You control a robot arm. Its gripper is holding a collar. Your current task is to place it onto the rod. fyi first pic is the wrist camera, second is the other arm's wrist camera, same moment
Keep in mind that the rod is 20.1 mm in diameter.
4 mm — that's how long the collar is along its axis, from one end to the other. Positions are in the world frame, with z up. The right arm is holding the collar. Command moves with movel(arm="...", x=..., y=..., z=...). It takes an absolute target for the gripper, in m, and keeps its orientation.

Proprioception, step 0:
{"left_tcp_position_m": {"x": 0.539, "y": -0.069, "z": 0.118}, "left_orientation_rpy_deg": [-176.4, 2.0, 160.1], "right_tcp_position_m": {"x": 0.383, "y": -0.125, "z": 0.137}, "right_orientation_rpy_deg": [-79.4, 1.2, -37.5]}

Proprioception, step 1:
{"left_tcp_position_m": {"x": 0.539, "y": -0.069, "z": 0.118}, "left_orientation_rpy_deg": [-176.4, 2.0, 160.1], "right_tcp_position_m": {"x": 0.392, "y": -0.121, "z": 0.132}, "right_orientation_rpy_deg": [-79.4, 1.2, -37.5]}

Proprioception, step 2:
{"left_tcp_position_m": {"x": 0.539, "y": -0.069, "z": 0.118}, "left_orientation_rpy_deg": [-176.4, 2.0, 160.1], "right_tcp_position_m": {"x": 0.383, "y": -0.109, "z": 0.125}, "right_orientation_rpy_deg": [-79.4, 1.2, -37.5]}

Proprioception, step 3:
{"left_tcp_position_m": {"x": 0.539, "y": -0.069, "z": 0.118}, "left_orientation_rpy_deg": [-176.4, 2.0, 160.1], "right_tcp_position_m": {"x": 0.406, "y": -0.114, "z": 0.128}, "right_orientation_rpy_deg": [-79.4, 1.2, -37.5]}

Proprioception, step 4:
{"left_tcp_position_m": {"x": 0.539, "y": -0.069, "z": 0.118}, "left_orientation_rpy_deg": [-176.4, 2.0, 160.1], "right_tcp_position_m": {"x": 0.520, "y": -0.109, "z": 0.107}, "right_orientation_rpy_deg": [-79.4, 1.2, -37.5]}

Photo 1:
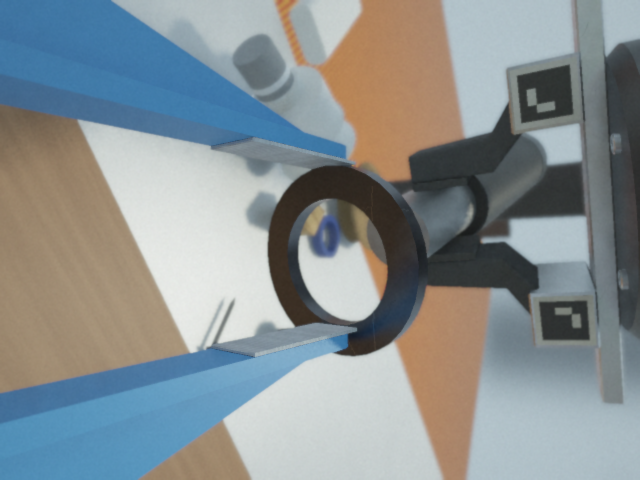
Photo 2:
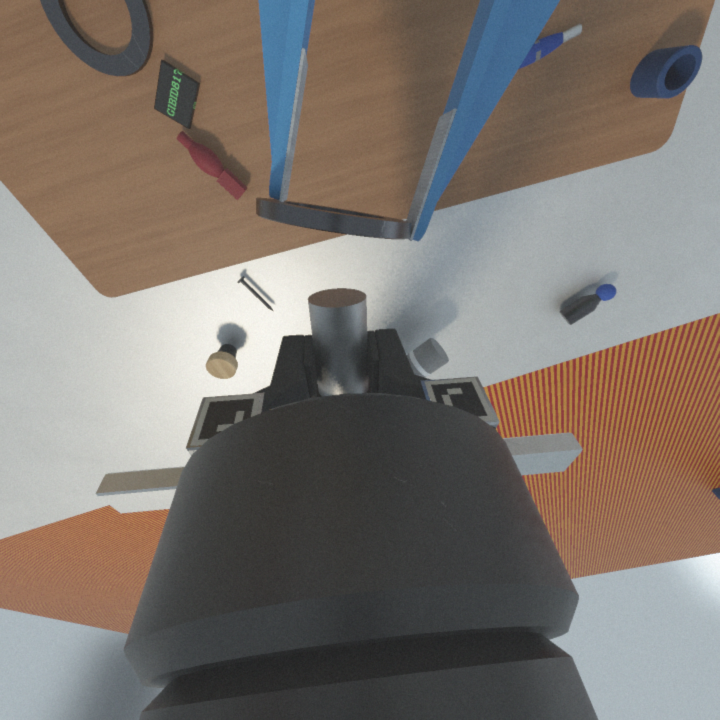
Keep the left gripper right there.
movel(arm="left", x=0.539, y=-0.069, z=0.118)
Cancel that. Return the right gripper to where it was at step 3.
movel(arm="right", x=0.406, y=-0.114, z=0.128)
